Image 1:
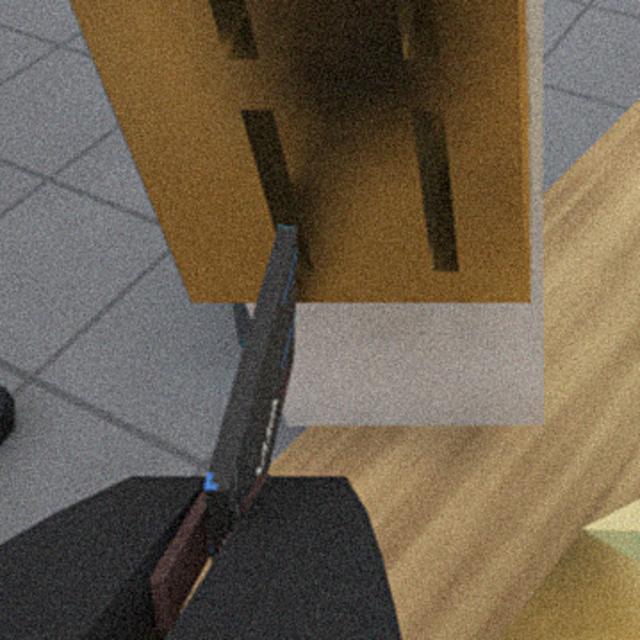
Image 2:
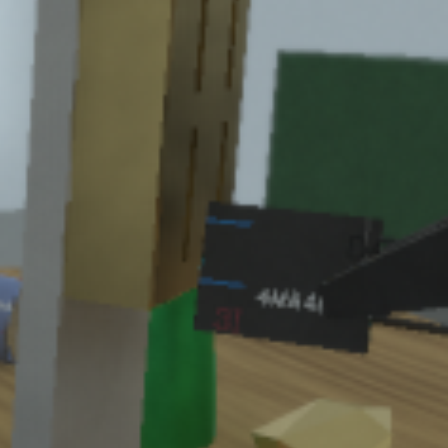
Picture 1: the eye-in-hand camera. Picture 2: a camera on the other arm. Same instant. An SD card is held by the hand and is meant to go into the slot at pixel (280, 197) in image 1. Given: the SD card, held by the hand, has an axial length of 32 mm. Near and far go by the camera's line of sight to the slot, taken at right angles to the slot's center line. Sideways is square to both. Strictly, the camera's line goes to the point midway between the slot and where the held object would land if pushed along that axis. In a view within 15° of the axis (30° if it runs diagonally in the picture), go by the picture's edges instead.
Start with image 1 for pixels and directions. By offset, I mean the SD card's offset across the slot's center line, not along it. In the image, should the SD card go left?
Yes
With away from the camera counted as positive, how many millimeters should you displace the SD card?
-12.2 mm
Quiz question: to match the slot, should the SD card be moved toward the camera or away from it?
Toward it
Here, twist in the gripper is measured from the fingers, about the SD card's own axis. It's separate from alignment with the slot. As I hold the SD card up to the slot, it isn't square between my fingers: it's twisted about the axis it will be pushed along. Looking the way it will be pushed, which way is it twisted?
Clockwise
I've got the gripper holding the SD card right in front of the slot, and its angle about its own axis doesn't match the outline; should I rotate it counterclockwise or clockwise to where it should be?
Rotate it 11.1° counterclockwise.
